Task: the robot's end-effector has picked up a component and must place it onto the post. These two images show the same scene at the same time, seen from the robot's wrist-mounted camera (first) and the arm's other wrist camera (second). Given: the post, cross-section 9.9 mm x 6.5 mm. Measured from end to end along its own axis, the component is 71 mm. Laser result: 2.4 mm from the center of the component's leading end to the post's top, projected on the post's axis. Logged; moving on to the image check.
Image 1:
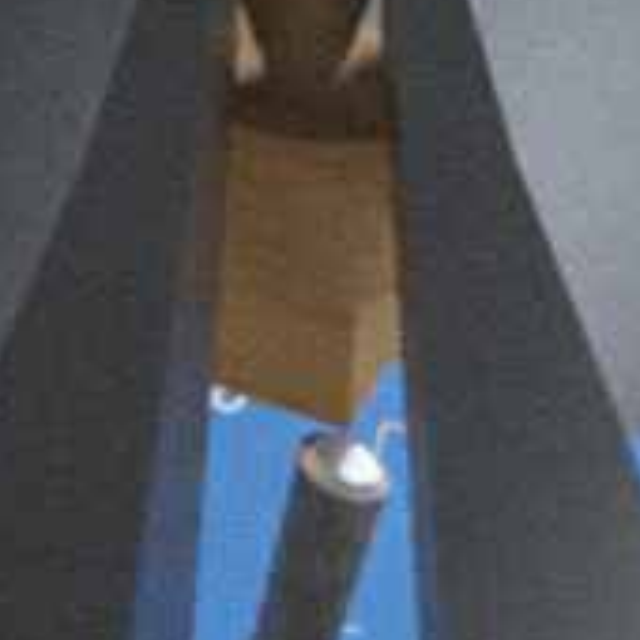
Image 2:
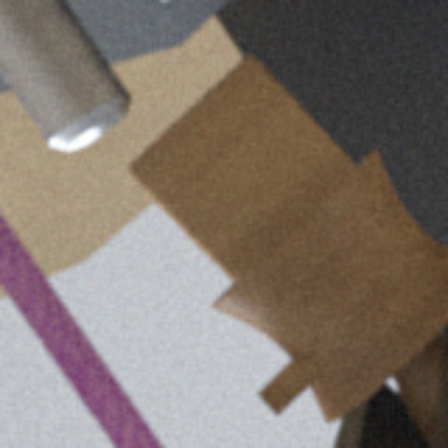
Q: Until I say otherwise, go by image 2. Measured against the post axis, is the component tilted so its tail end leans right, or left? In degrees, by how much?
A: Right, 10°

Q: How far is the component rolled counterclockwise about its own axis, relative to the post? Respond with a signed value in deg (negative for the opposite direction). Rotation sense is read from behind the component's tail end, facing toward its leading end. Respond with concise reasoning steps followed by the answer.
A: Across its leading end, its midline runs from (127, 173) to (247, 61)
Matched to the post, that would run from (127, 172) to (246, 63)
So it's rolled about 6° counterclockwise
Answer: 6

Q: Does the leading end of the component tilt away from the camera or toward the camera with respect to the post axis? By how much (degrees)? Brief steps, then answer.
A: If it were straight, the component would be seen about 79° from end-on
It's seen about 86° from end-on
Its tail end leans 86 - 79 = 7° away from the camera, so its leading end points toward the camera
Answer: Toward, 7°

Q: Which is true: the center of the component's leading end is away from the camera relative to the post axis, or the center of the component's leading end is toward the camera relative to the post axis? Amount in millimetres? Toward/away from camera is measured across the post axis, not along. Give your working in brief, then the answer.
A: Image 2: leading end at (187, 117), post at (98, 131)
Image 1: leading end at (295, 356), post at (346, 458)
Let g be the gap along the axis, d the offset away from image 2's camera, and s the offset to the right in image 2
s ≈ 8.7 mm
In image 2 it looks 3.7 mm out along the axis: 0.98 g + 0.22 d - 0.01 s = 3.7
In image 1 it looks 8.0 mm out along the axis: 0.55 g + 0.83 d + 0.11 s = 8.0
Solving: g = 2.3 mm, d = 7.0 mm
Answer: Away, 7.0 mm
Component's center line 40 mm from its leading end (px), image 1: (303, 28)
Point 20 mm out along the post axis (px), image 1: (380, 337)
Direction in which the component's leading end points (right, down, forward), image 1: [-0.03, 0.85, 0.53]
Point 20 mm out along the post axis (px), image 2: (207, 291)
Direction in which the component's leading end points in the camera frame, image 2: [-0.67, -0.71, -0.21]
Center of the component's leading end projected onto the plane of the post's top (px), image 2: (175, 99)
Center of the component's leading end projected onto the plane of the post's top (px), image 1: (291, 369)
